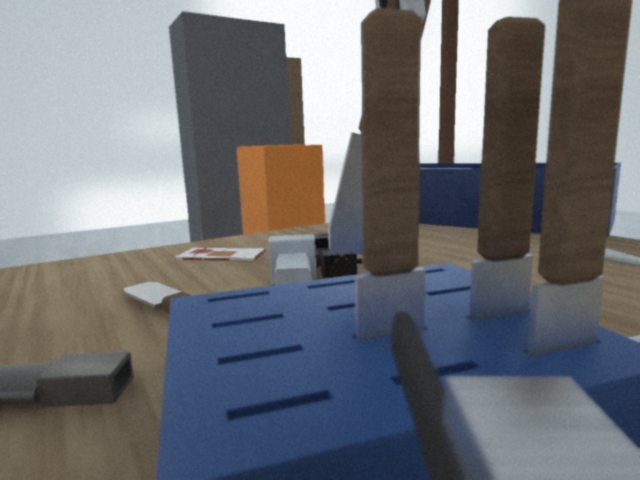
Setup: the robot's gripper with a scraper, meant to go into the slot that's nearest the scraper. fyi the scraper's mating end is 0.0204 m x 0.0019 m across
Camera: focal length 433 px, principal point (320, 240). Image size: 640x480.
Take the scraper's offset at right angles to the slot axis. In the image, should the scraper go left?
Yes

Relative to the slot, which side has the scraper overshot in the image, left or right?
Right

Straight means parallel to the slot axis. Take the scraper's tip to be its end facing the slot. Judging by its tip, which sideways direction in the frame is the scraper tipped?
Left

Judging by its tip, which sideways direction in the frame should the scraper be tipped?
Right

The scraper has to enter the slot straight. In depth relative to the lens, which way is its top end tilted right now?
Away from the lens

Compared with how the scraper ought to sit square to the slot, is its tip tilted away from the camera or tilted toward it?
Toward it
